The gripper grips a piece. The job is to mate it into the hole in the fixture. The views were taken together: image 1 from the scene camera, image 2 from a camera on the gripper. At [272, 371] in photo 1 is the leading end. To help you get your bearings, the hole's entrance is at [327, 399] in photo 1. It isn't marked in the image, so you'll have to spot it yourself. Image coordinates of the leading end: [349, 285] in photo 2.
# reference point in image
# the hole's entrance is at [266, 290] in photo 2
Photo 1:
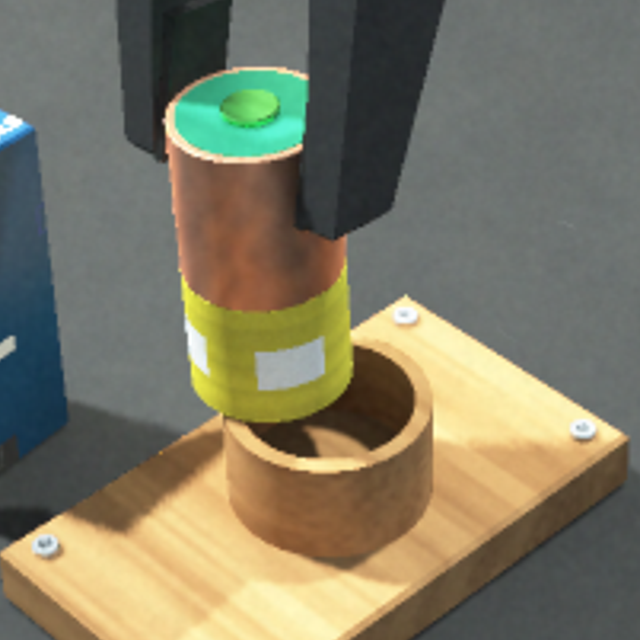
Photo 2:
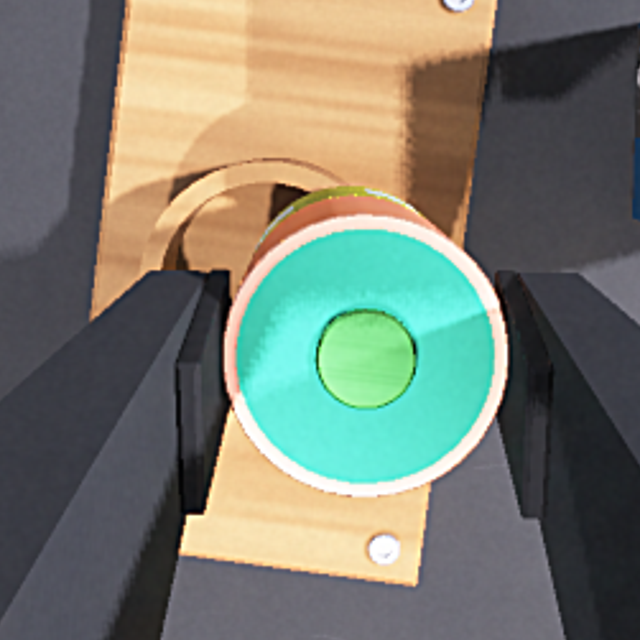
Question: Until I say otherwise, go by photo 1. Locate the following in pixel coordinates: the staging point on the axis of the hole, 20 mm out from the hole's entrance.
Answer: [323, 301]

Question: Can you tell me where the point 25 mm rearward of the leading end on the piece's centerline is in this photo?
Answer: [261, 246]

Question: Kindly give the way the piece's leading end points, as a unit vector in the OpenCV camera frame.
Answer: [0.07, 0.82, 0.57]

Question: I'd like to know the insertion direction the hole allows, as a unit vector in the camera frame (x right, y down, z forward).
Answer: [0.05, 0.81, 0.59]

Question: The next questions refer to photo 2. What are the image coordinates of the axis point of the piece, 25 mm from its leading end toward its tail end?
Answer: [355, 314]

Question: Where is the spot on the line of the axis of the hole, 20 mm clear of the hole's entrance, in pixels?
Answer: [253, 312]

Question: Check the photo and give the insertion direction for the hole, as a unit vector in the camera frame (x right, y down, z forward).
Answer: [0.03, -0.08, 1.00]

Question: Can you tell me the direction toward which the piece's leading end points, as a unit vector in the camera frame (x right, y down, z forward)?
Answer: [-0.01, -0.08, 1.00]

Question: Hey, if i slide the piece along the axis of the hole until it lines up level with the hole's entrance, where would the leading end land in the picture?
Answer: [349, 284]

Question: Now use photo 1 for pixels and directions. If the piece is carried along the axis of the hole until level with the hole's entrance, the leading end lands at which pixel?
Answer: [272, 374]

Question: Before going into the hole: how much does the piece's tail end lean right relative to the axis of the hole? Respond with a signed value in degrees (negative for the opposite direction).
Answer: -2

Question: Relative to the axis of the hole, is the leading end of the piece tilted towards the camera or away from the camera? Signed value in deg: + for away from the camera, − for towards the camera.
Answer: -1

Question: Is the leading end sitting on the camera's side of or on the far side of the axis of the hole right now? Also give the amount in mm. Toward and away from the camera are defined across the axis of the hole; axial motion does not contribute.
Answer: 6.6 mm to the far side

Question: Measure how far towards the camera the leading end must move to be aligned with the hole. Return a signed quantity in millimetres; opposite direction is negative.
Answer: 6.6

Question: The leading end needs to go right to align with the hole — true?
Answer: yes

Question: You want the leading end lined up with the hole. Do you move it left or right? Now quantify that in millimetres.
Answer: 8.6 mm right

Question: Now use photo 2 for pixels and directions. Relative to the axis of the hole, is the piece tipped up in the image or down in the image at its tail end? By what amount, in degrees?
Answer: 0°

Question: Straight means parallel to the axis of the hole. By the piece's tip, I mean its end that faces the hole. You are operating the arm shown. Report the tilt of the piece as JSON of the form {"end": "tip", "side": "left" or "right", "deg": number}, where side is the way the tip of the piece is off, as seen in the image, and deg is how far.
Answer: {"end": "tip", "side": "left", "deg": 2}

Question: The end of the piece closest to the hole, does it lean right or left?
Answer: It leans left.
